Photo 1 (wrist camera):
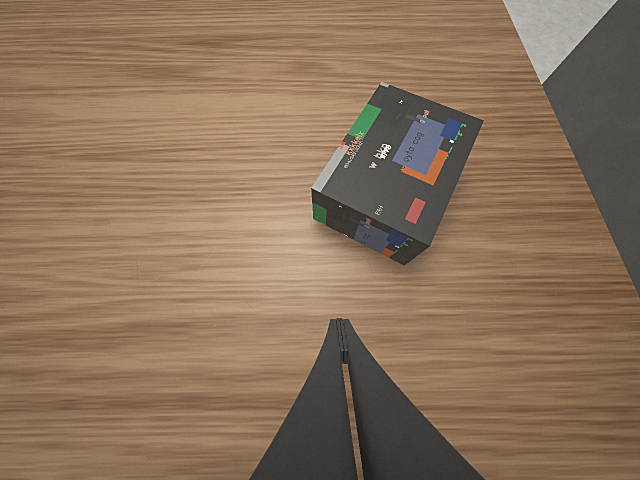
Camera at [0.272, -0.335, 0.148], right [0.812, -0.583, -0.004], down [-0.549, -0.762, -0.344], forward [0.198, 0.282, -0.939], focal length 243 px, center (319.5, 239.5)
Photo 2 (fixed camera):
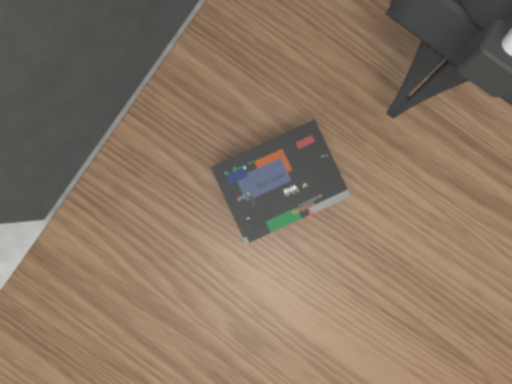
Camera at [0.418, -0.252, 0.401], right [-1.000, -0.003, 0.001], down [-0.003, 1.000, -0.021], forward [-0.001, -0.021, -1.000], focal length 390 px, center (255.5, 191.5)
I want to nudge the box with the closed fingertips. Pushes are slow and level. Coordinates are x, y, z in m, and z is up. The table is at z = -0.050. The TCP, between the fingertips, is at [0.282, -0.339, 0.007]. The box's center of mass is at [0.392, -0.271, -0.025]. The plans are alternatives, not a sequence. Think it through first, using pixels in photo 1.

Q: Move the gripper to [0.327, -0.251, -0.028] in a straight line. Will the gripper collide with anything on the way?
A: Path of the gripper's tip: [339, 323] to [315, 199]
Height above the table: 0.057 m to 0.022 m
After 0.088 m, a finger hits the box at [324, 208].
Answer: Yes

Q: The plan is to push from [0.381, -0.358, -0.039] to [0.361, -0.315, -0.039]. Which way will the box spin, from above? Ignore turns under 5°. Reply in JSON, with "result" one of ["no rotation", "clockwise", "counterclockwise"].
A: Center of mass: [392, 173]
Path: [450, 267] to [395, 240]
Looking along the push, its line passes 0.047 m left of the center of mass.
Pushing on the left turns it clockwise.
Answer: {"result": "clockwise"}

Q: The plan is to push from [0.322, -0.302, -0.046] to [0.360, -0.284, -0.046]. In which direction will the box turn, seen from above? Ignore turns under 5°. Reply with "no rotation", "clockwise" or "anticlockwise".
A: Center of mass: [392, 173]
Path: [346, 257] to [368, 216]
Looking along the push, its line passes 0.001 m left of the center of mass.
That leaves almost no lever to turn it.
Answer: no rotation
